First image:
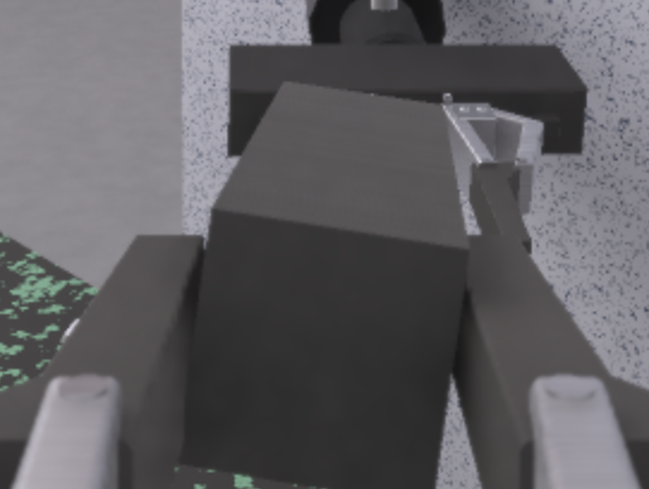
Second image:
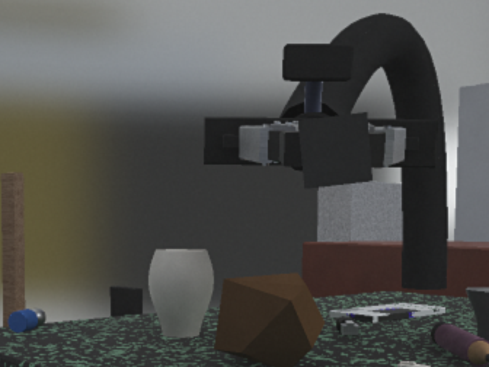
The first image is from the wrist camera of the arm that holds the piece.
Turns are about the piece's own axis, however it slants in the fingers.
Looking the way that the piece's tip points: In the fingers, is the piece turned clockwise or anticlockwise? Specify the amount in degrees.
clockwise, 8°
